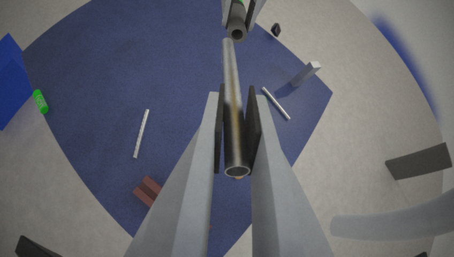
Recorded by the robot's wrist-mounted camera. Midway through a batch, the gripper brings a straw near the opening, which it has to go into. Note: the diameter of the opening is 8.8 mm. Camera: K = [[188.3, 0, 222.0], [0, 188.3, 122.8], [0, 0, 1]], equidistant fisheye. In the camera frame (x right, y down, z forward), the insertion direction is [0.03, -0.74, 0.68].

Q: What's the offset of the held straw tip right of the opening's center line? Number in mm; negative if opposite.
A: -7.2

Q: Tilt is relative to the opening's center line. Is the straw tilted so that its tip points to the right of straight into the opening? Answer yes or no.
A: no

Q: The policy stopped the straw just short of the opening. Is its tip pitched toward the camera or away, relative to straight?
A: Its tip is pitched toward the camera.

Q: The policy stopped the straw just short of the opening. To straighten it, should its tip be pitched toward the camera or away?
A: Its tip should be pitched away from the camera.
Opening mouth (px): (237, 34)
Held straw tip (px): (227, 43)
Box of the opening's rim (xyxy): [231, 29, 243, 39]
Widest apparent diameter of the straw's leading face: 12 px
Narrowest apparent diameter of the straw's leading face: 11 px
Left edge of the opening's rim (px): (231, 34)
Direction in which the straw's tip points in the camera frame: [-0.02, -0.76, 0.65]
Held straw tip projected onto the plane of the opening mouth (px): (227, 32)
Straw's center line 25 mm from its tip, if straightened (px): (226, 60)
